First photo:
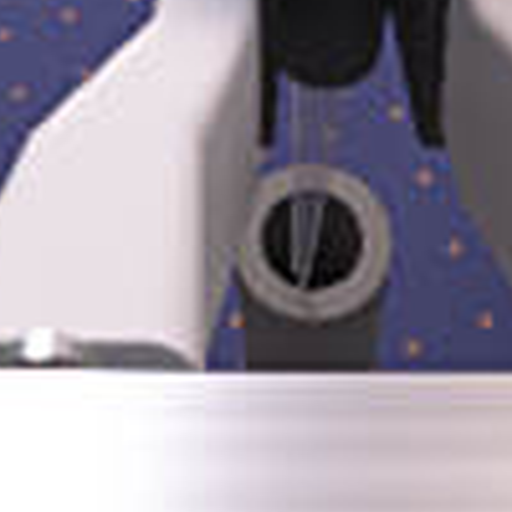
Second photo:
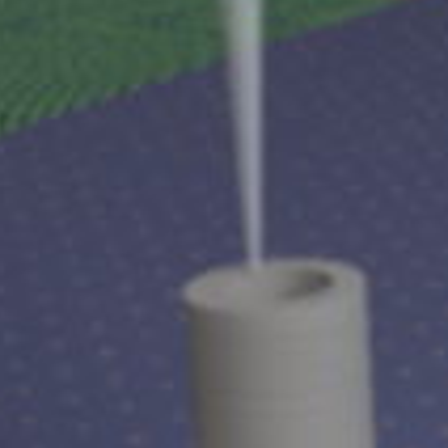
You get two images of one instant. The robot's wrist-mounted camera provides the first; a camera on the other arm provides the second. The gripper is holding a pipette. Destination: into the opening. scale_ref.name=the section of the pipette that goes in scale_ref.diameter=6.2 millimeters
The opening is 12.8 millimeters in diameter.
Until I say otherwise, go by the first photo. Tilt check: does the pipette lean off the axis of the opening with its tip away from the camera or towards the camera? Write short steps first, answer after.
If it were straight, the pipette would be seen about 20° from end-on
It's seen about 25° from end-on
Its top leans 25 - 20 = 5° away from the camera, so its tip points towards the camera
So: Towards
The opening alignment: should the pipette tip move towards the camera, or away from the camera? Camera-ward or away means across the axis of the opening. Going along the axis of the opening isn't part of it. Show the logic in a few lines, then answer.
The first photo: tip at [301, 284], opening at [311, 238]
The second photo: tip at [254, 270], opening at [274, 285]
Let g be the gap along the axis, d the offset away from the first photo's camera, and s the offset to the right in the first photo
s ≈ -1.2 mm
In the first photo it looks -5.3 mm out along the axis: 0.36 g + 0.93 d + 0.01 s = -5.3
In the second photo it looks 1.7 mm out along the axis: 0.96 g - 0.23 d - 0.15 s = 1.7
Solving: g = 0.2 mm, d = -5.8 mm
So: Away
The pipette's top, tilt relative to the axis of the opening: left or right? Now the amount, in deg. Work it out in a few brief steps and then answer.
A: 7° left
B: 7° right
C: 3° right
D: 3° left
Tip at [301, 284]
50 mm back along its center line: [323, 51]
If it were straight, that would be at [300, 91]
The difference has a component of 23.1 px right
At about 10.64 px/mm, that's 23.1 / 10.64 = 2.2 mm
Its top leans asin(2.2 / 50) = 3° that way, so its tip points left
So: C
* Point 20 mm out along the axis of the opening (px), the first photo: [312, 170]
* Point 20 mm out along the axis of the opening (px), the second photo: [263, 104]
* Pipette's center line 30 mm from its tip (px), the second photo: [240, 8]
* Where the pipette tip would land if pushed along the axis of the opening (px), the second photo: [254, 272]
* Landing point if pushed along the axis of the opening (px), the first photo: [301, 285]
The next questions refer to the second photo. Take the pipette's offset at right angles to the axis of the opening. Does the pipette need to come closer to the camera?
Yes.
